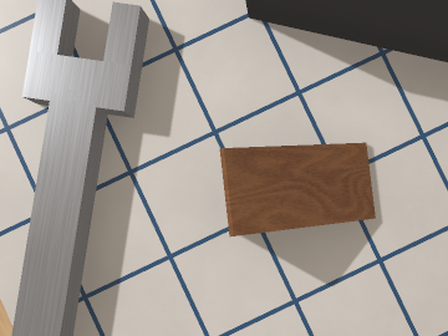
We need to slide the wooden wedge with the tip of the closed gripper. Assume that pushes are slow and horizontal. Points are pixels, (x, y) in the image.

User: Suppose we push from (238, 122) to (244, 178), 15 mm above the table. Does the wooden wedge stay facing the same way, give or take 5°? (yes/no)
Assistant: no
